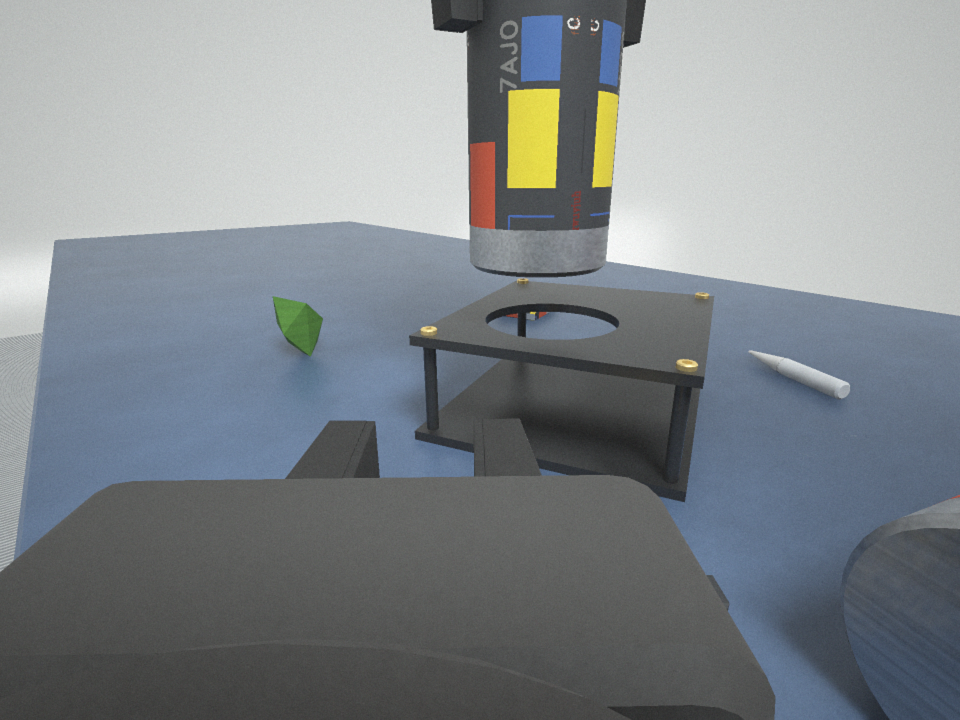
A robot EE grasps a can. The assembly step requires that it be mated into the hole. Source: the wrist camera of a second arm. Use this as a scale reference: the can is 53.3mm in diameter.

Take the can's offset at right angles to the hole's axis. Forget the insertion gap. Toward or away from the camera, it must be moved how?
Away from the camera

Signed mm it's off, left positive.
6.7 mm
